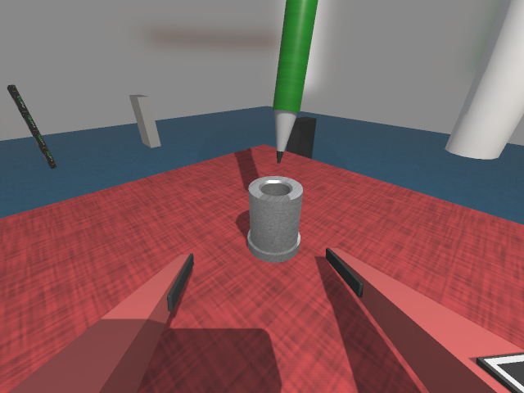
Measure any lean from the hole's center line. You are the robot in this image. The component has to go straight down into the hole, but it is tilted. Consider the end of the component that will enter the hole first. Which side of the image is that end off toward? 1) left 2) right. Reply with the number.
1
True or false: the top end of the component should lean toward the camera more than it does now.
True
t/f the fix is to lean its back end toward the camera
true
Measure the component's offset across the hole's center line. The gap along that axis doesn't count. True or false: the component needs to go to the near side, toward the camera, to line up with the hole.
True
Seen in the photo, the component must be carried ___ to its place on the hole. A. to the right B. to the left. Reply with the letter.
B
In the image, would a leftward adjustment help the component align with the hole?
Yes
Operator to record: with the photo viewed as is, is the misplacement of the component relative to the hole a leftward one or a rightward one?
Rightward
